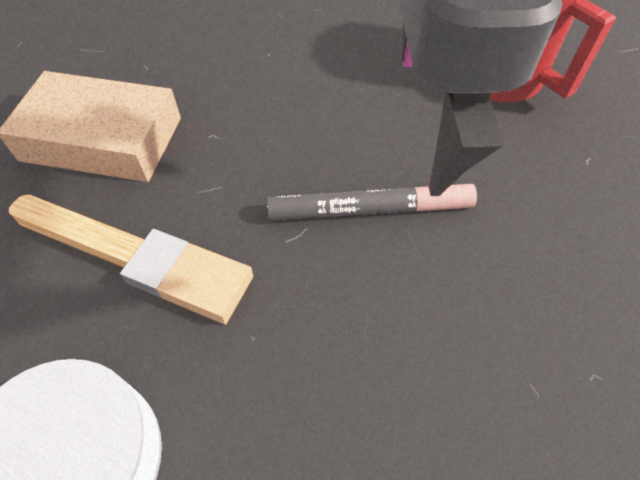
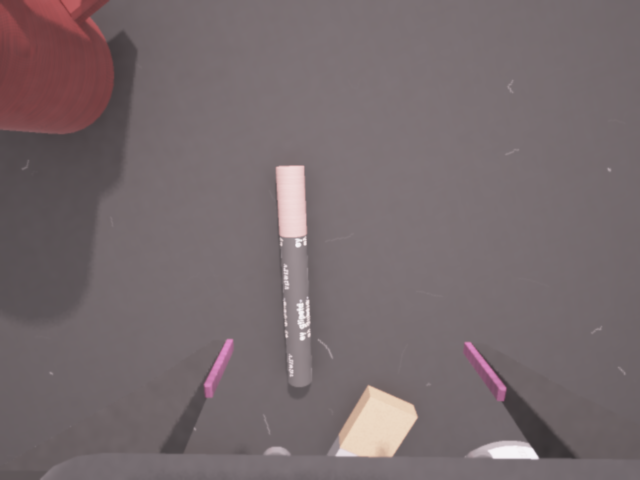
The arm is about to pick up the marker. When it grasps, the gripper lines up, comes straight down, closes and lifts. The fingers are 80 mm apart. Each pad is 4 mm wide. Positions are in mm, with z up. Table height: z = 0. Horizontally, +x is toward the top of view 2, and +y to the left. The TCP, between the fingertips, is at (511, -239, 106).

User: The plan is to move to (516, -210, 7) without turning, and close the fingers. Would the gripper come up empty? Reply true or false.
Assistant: false

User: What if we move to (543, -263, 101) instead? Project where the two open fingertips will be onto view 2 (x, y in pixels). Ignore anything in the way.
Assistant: (303, 253) and (538, 255)

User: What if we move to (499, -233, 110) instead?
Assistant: (218, 381) and (448, 384)
